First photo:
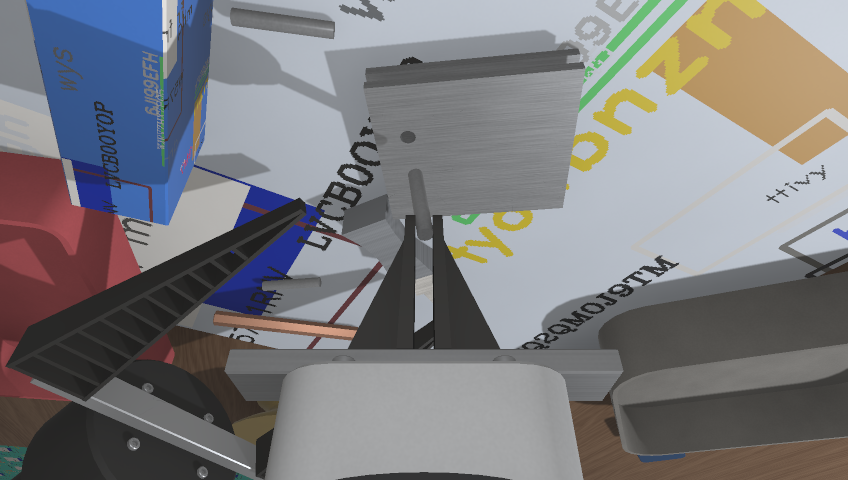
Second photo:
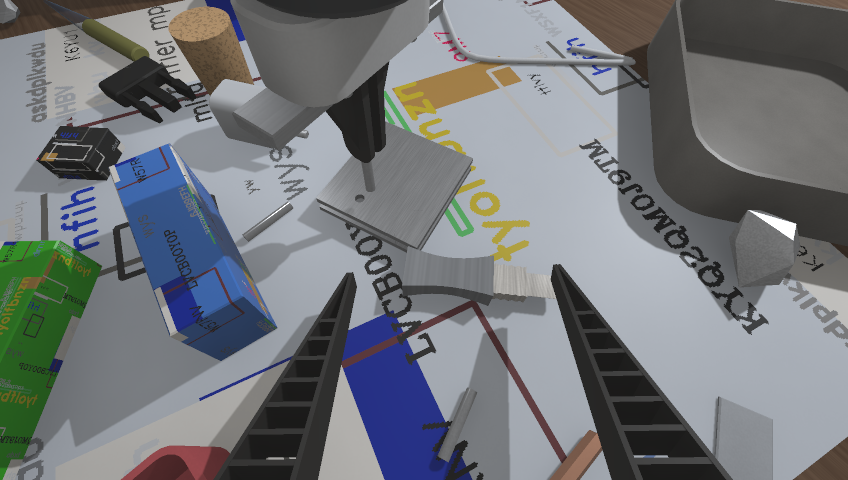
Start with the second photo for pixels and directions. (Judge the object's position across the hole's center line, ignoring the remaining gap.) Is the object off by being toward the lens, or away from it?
Toward the lens, 3.1 mm.

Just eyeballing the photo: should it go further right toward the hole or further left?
It should go further left.

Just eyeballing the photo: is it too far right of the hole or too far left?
It's too far right.

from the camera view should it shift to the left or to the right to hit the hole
to the left

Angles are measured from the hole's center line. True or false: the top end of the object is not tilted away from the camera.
False

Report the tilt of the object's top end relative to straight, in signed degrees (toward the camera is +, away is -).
-9.4°

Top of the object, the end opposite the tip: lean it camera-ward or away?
Camera-ward
